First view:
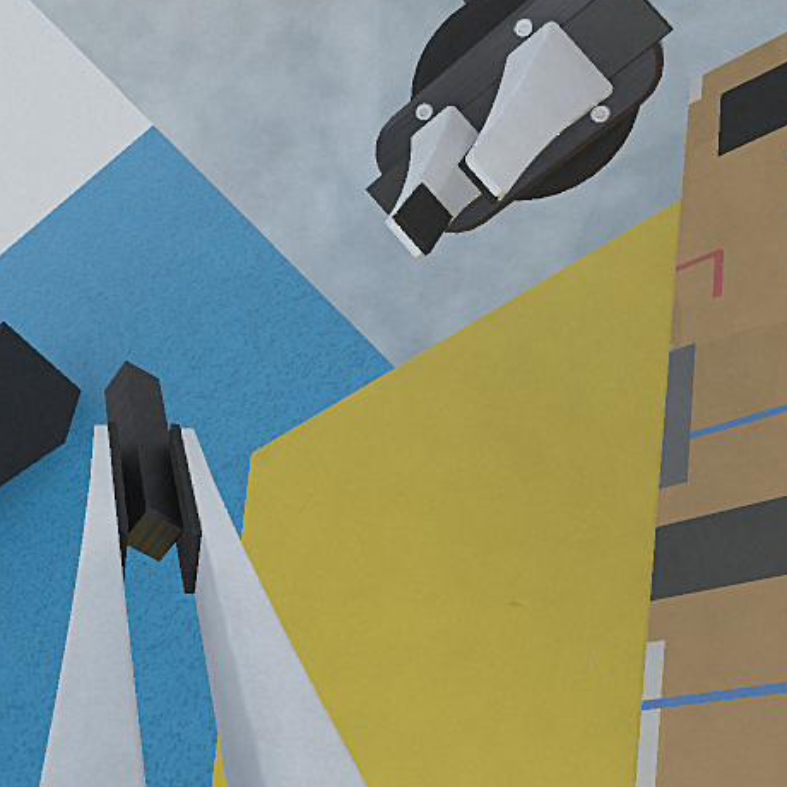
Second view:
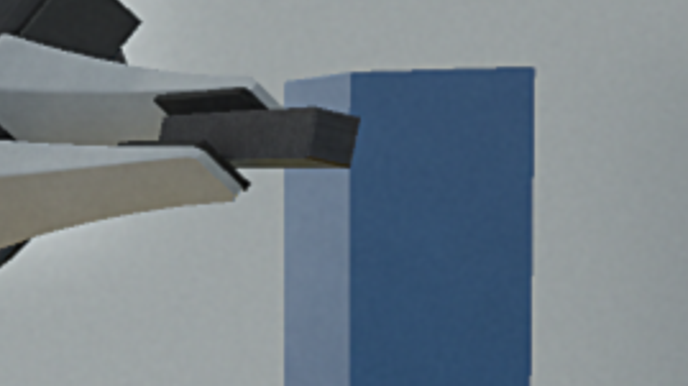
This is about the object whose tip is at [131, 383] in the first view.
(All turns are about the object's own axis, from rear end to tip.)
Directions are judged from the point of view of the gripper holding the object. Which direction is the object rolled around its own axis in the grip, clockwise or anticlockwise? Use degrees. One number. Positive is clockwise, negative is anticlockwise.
29
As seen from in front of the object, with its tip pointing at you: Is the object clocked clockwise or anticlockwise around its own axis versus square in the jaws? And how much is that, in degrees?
anticlockwise, 29°
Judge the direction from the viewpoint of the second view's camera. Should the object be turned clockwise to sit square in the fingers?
yes
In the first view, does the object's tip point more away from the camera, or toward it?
away
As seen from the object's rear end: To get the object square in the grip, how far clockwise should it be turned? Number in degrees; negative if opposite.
-29
